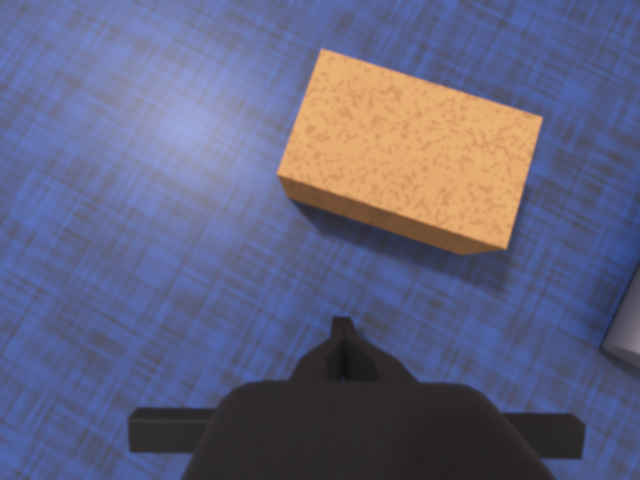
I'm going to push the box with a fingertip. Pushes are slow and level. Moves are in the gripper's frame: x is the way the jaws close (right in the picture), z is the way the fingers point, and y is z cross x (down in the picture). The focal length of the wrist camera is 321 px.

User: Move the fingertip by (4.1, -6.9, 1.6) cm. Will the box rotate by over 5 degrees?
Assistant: Yes

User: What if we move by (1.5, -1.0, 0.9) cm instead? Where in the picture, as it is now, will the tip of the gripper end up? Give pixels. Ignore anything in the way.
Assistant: (369, 309)

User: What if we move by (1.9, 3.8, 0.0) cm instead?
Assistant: (378, 410)

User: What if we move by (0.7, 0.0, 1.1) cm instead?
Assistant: (352, 326)

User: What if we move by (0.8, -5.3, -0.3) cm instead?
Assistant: (361, 224)

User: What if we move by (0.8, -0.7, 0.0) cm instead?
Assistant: (358, 322)

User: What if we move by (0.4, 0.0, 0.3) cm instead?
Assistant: (347, 332)
